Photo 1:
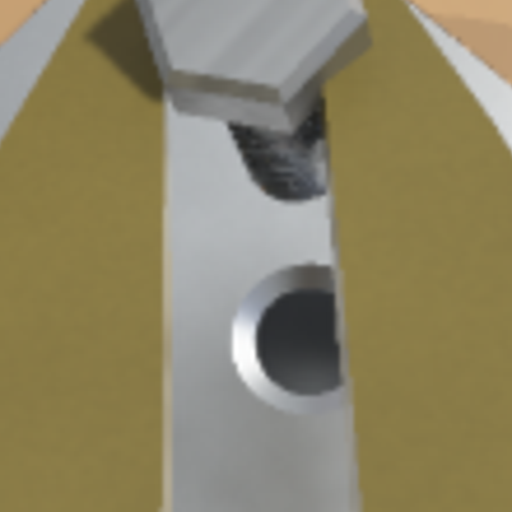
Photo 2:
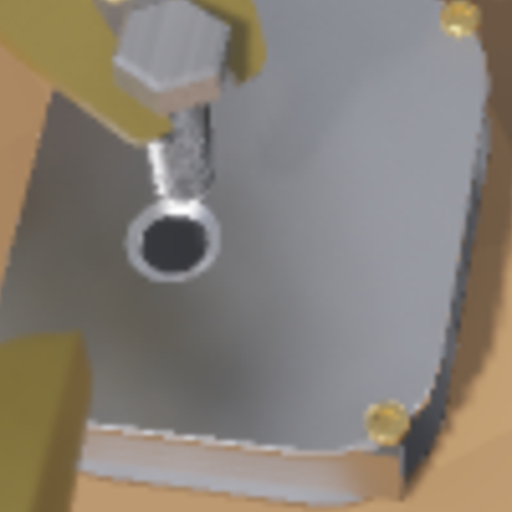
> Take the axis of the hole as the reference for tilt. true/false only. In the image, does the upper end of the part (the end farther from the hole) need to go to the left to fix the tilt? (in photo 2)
true
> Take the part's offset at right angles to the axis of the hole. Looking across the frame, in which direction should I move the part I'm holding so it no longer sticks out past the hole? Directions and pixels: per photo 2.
To the left.
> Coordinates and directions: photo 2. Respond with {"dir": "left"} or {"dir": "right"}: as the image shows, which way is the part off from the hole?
{"dir": "right"}
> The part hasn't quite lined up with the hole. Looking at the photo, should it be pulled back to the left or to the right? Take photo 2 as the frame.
It should be pulled back to the left.
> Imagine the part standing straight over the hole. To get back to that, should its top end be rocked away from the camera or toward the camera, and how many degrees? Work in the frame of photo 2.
Toward the camera, 1.7 degrees.
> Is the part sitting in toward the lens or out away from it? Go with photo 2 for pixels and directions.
in
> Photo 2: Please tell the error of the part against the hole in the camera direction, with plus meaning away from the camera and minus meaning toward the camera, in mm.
-7.0 mm
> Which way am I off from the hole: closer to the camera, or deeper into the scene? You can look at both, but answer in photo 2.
Closer to the camera.
